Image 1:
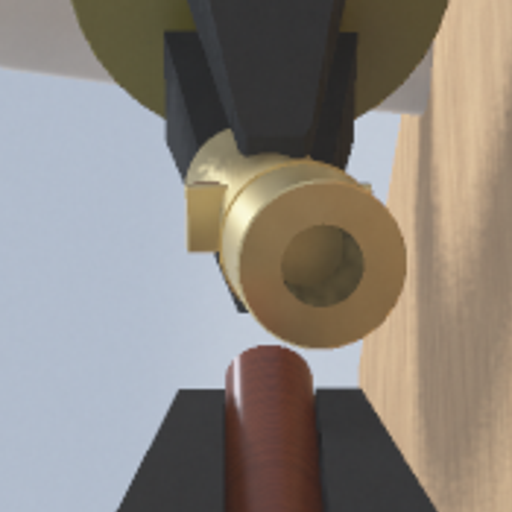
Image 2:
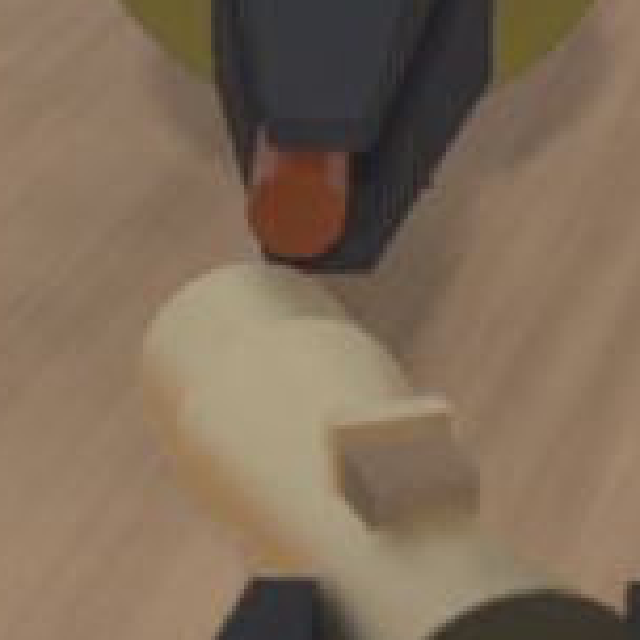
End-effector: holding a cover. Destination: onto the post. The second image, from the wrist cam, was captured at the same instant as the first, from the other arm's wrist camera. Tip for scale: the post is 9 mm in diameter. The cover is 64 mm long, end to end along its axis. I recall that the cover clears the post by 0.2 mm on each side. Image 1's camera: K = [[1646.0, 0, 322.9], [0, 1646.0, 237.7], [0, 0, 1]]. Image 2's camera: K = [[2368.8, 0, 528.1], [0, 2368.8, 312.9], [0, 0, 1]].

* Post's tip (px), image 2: [295, 213]
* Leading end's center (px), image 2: [245, 366]
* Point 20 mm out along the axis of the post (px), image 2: [283, 314]
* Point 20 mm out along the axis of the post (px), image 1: [265, 282]
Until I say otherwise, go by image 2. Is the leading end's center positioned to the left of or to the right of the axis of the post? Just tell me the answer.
Left
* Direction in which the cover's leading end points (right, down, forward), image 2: [-0.37, -0.34, 0.86]
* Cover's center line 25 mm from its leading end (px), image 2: [332, 484]
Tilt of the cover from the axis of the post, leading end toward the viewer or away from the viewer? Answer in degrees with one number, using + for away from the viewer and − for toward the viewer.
9
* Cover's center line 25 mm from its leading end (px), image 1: [290, 231]
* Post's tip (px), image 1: [268, 381]
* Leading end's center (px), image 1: [322, 266]
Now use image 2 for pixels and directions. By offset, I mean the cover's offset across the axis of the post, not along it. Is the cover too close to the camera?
No.
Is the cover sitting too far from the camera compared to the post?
Yes
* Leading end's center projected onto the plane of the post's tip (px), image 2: [259, 274]
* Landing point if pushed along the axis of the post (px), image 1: [331, 353]
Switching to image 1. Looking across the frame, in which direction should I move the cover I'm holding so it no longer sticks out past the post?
To the left.
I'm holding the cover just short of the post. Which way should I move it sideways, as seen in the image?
Left.
